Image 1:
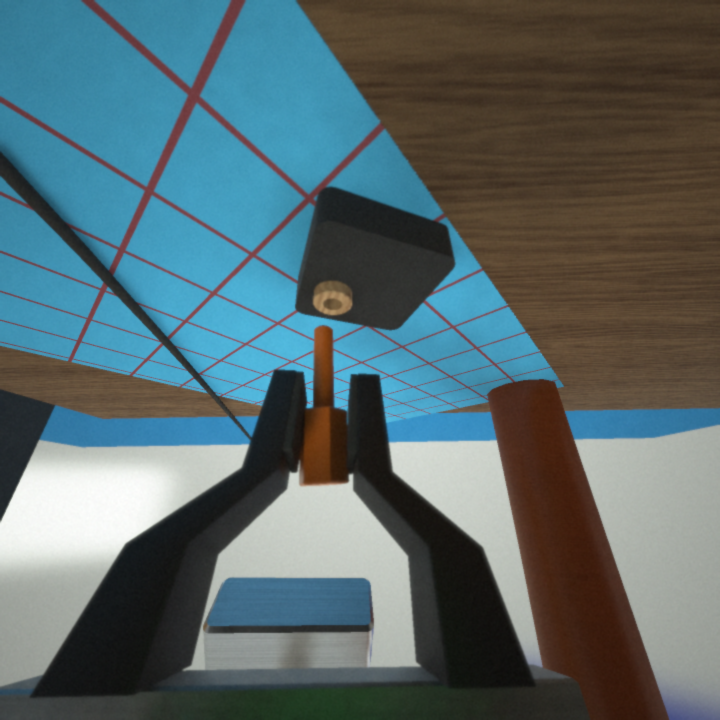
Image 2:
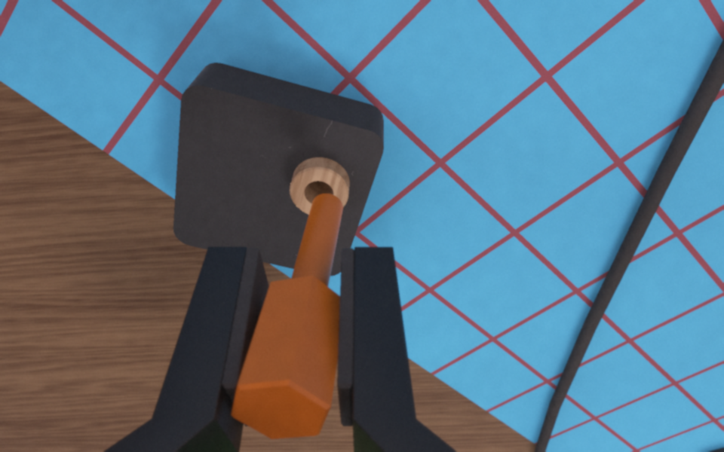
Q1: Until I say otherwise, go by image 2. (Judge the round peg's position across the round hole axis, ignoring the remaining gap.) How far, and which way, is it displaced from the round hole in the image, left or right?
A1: 2 mm right
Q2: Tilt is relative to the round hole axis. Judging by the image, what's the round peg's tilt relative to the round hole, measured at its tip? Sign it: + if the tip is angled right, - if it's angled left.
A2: 2°
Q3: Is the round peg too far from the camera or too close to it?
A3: Too close to the camera, by 3 mm.
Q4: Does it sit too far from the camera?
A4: No.
